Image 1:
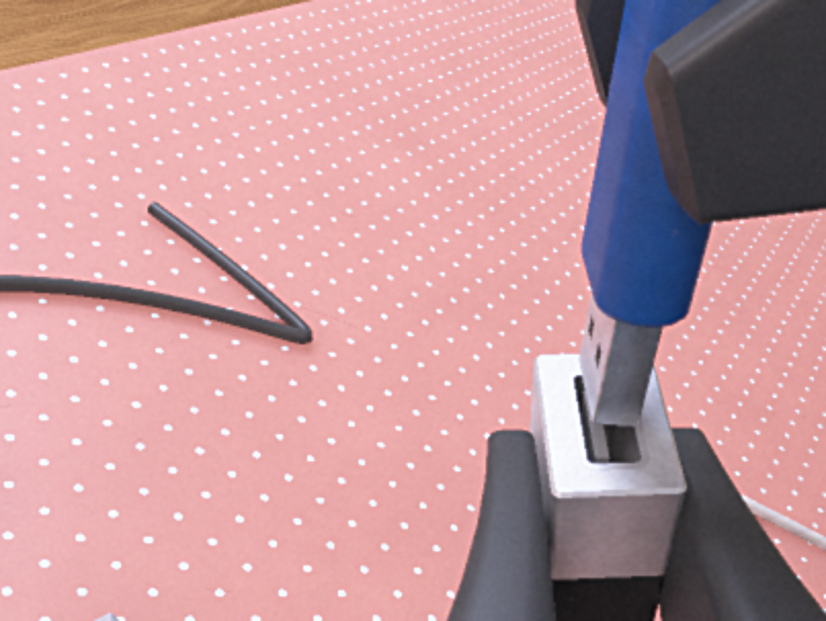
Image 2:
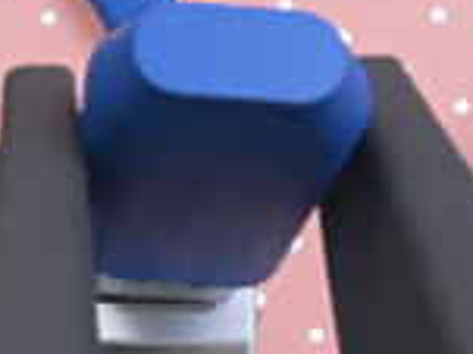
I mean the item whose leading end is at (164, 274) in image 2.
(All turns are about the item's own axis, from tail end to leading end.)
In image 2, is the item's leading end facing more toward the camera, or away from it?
away
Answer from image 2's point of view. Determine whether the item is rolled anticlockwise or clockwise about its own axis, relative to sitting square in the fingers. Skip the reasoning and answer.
clockwise
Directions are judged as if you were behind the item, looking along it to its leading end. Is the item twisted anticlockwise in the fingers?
no
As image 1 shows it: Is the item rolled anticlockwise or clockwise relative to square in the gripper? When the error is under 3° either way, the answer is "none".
clockwise
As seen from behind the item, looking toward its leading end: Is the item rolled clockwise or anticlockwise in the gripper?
clockwise
